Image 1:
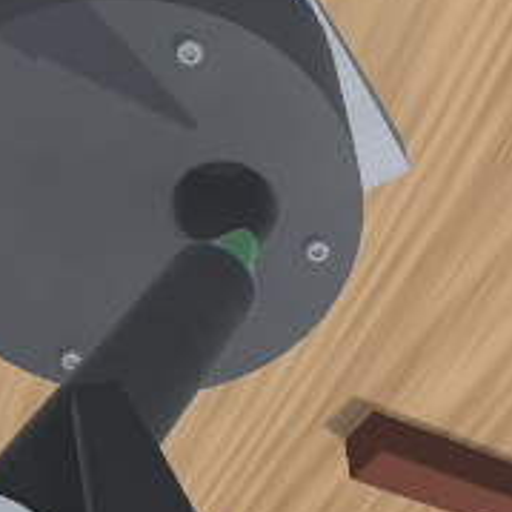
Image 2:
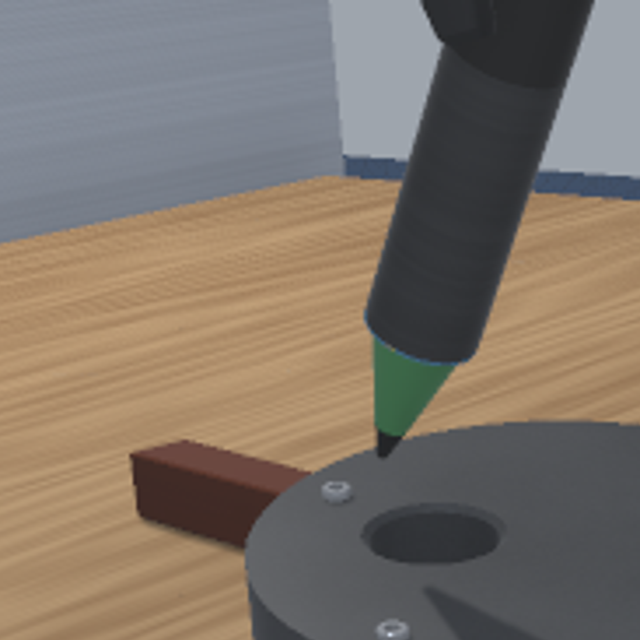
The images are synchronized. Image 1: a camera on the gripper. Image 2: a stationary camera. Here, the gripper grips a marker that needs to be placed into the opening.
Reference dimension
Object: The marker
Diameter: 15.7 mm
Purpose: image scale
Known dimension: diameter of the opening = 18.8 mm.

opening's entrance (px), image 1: (222, 208)
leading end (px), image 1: (254, 227)
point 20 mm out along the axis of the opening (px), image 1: (222, 273)
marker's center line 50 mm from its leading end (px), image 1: (132, 386)
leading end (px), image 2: (381, 455)
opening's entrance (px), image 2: (434, 533)
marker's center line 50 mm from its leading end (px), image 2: (482, 137)
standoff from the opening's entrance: 13 mm
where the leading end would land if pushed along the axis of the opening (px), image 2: (387, 542)
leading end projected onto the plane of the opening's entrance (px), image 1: (251, 186)
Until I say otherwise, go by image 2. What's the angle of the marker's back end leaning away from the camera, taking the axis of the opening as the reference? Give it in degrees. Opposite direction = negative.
-13
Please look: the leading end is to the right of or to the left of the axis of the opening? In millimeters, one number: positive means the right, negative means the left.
-7
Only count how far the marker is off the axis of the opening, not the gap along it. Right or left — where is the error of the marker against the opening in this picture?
Left
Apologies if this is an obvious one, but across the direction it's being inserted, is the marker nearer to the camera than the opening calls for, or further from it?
nearer
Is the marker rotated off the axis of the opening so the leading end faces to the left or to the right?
left
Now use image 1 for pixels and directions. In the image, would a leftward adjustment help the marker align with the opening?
Yes
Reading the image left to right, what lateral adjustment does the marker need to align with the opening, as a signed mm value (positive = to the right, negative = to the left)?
-6 mm
